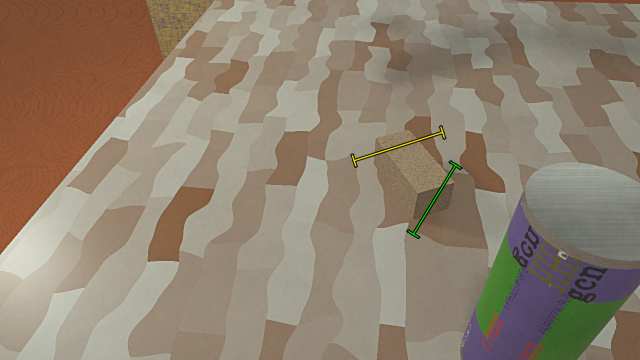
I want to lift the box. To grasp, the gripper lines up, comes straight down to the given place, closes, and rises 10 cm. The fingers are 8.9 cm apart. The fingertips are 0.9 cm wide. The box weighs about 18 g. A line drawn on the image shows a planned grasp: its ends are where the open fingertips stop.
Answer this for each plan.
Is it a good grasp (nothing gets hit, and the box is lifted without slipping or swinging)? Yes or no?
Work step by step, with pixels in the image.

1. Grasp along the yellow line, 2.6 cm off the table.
Open fingertips: [354, 160] and [442, 132]
Way in: clear.
The fingers overlap it by 0.3 cm from their tips.
Width at the pads: 3.2 cm
Once gripped, the pads press on it about 5° from head-on.
Weight: about 18 g
Center of mass: [410, 172], 2.3 cm horizontally from the middle of where it's gripped
The pads can hold that.
Answer: Yes
